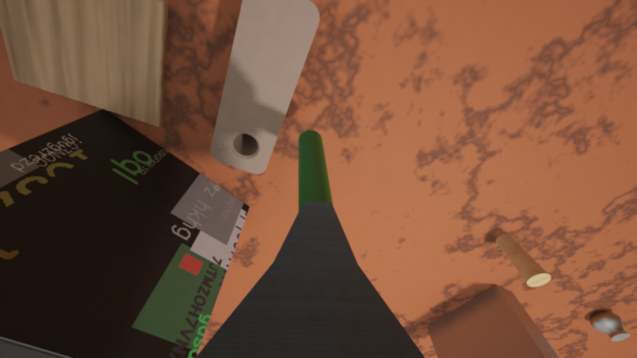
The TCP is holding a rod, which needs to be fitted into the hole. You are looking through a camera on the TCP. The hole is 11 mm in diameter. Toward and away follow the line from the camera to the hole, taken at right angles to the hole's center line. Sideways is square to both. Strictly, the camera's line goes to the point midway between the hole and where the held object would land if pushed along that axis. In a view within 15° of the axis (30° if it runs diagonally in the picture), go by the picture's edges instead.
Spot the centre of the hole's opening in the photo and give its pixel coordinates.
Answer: x=245, y=146
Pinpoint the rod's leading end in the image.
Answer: x=310, y=139
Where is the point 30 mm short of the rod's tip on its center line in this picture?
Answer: x=313, y=181
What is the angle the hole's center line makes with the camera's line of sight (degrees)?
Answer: 29°
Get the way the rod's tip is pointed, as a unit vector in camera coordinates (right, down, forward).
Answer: [-0.07, -0.60, 0.80]
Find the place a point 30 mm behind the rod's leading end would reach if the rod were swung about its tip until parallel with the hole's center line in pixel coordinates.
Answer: x=308, y=176
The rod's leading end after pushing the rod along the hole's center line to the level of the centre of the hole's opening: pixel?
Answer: x=310, y=138
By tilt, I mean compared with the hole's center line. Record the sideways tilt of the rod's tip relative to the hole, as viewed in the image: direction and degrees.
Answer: Left, 5°
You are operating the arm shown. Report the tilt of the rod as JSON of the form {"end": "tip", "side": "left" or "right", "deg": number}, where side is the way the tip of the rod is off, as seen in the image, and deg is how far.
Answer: {"end": "tip", "side": "left", "deg": 5}
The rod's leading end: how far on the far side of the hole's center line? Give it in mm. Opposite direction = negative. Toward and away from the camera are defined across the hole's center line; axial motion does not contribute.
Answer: -14
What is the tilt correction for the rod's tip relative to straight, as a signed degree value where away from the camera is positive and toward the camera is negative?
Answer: +3°
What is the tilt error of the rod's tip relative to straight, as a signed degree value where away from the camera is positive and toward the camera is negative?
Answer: -3°
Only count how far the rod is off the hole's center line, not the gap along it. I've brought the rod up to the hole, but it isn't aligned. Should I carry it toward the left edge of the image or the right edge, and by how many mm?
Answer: The left edge, 26 mm
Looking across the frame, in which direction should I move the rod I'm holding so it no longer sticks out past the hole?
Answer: To the left.
